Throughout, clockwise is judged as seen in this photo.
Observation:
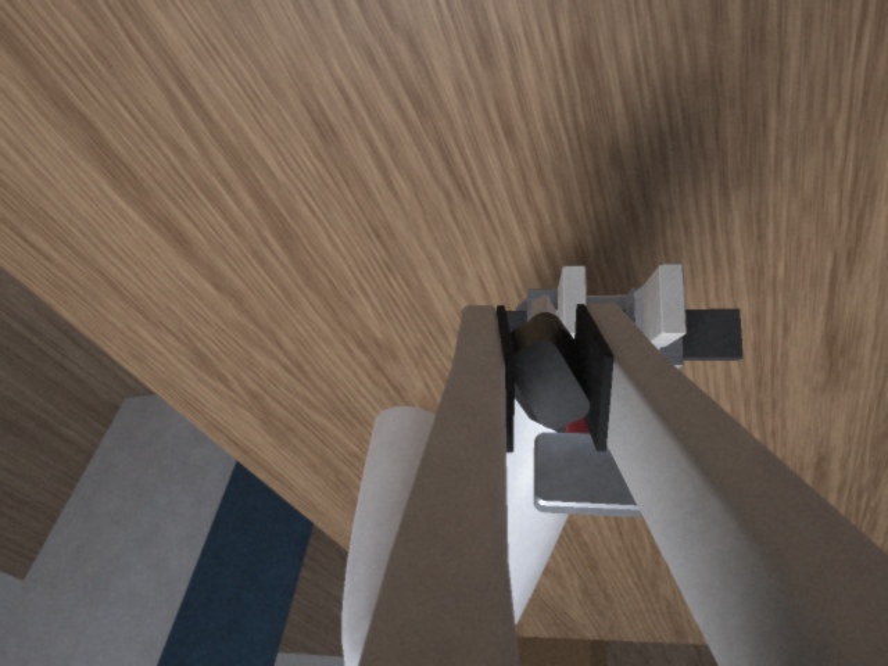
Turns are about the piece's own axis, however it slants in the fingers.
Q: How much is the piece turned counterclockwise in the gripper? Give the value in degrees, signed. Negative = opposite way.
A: 30
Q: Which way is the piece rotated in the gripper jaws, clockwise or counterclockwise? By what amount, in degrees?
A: 30 degrees counterclockwise
